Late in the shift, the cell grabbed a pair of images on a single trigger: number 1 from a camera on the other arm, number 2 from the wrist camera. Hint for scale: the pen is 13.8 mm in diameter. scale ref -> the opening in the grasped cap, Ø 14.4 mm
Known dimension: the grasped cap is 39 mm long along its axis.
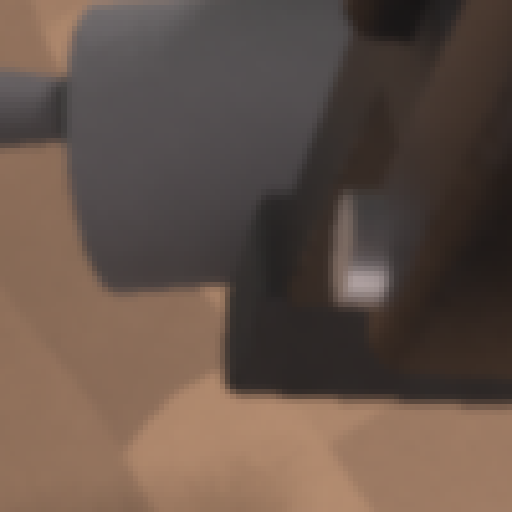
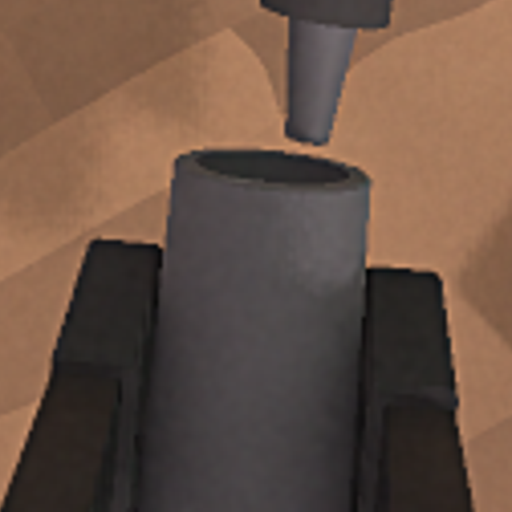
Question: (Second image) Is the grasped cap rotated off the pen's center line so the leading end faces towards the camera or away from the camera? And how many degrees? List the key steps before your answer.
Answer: Leading end at (272, 167)
20 mm back along its center line: (250, 424)
If it were straight, that would be at (236, 412)
The difference has a component of 10.6 px towards the camera
At about 5.71 px/mm, that's 10.6 / 5.71 = 1.9 mm
Its back end leans asin(1.9 / 20) = 5° that way, so its leading end points away from the camera
So: 5° away
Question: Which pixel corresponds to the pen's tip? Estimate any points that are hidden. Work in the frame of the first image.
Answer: (65, 109)
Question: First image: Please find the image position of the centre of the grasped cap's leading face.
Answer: (104, 149)
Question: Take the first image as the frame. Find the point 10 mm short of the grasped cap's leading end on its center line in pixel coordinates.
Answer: (262, 135)
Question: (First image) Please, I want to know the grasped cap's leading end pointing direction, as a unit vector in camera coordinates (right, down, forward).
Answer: [-1.00, 0.09, 0.05]
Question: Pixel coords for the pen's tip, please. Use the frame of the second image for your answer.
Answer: (306, 138)
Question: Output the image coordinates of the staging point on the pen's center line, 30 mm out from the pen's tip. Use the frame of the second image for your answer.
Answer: (254, 510)
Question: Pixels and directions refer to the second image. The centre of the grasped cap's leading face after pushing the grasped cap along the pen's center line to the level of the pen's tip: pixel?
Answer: (277, 134)
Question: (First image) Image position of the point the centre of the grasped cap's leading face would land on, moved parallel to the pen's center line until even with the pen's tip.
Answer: (59, 148)
